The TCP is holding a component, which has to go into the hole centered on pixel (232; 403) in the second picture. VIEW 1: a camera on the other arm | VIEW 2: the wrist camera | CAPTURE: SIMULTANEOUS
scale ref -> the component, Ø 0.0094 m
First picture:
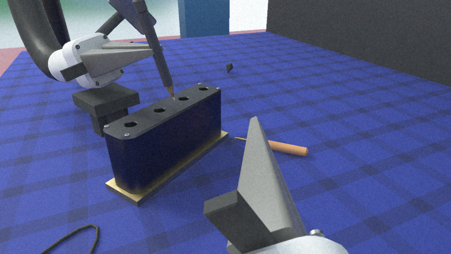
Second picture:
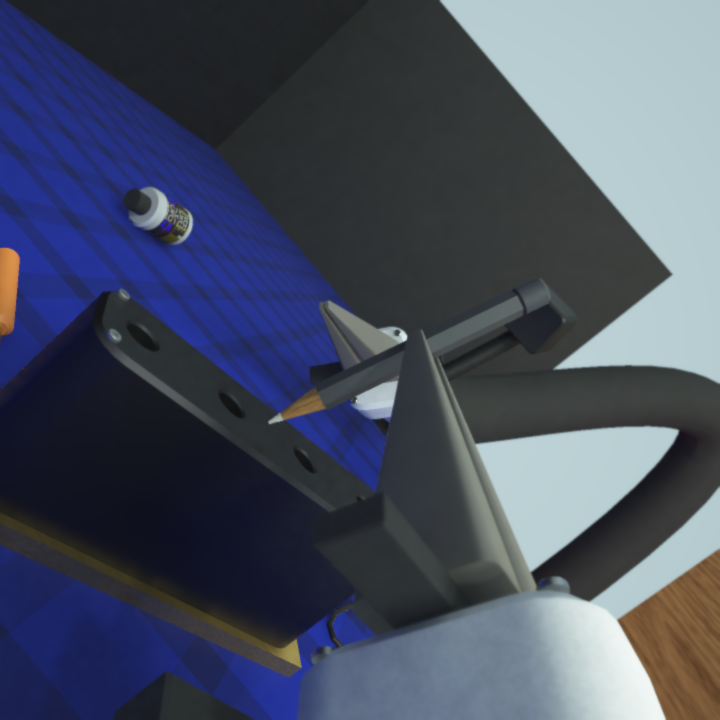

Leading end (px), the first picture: [174, 100]
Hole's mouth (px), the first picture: [183, 98]
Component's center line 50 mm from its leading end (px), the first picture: [158, 55]
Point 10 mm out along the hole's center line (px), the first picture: [183, 89]
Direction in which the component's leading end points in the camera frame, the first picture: [0.17, 0.73, 0.66]
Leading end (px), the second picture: [269, 422]
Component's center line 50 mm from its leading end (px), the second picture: [407, 355]
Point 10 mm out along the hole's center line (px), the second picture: [255, 383]
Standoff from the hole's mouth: 3 mm
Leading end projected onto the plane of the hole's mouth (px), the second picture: [262, 427]
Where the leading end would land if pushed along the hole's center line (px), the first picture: [174, 102]
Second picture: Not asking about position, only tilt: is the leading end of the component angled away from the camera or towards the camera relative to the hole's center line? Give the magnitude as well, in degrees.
Towards, 7°
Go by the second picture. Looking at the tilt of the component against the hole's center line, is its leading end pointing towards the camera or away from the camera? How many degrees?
Towards, 7°
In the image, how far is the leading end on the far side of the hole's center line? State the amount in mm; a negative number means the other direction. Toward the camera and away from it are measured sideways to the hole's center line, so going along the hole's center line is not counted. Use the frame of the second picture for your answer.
7
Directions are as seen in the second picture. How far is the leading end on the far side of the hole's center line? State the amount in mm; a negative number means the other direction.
7
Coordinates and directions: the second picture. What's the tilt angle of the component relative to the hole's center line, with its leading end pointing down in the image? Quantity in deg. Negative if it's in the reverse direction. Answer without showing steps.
-15
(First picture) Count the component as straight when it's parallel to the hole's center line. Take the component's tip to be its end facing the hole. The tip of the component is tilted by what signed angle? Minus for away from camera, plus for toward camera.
-12°
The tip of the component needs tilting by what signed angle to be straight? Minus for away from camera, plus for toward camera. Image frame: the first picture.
+12°
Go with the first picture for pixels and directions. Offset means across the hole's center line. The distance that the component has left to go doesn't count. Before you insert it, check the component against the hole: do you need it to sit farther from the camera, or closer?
Farther
